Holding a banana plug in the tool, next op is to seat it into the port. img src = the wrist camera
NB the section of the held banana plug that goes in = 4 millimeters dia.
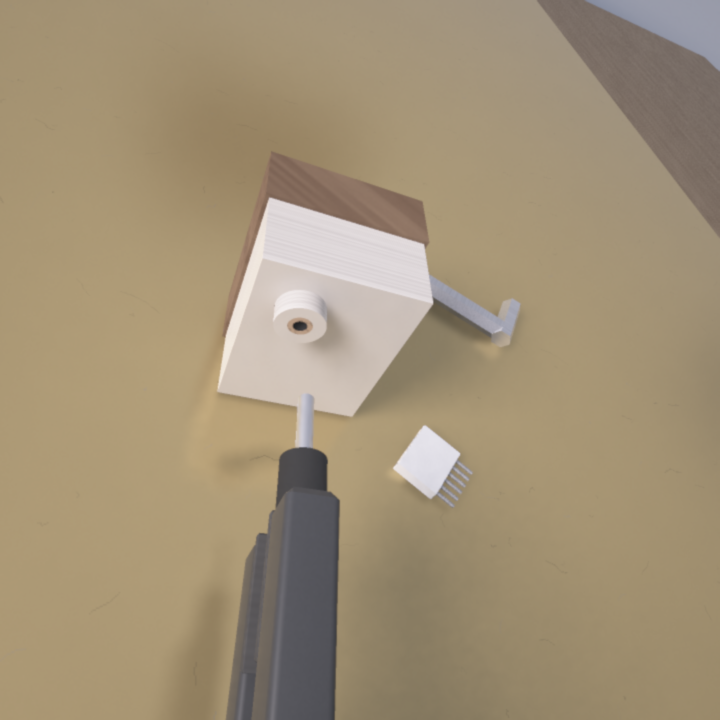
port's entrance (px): (300, 326)
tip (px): (306, 396)
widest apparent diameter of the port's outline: 15 px
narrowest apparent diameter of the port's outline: 10 px
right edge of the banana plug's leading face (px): (312, 397)
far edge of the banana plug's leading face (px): (306, 400)
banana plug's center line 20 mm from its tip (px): (303, 468)
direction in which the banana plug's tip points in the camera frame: [-0.03, -0.74, 0.67]

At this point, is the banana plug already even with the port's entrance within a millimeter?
no
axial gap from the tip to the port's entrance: 2.49 cm
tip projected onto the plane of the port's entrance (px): (308, 321)

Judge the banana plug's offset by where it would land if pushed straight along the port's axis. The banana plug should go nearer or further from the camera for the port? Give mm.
Further, 2.2 mm.

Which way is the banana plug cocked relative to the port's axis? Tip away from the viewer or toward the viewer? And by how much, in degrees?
away, 4 degrees

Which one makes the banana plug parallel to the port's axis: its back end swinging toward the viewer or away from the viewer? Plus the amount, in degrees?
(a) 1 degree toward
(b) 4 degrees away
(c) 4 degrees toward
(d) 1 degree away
b
